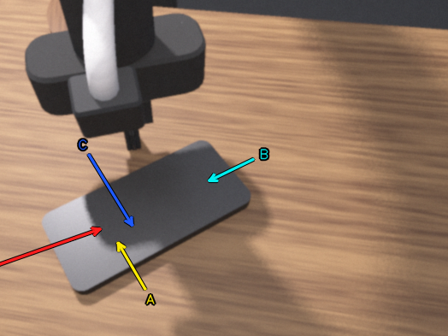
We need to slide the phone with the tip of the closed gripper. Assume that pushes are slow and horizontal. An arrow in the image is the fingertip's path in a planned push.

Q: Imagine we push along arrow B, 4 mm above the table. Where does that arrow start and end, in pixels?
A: From (253, 159) to (209, 180)

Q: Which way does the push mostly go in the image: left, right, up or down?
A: left

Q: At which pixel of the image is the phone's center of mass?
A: (148, 210)

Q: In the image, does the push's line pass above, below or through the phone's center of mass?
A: Through it

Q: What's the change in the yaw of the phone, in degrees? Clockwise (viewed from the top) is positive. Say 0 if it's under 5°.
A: 0
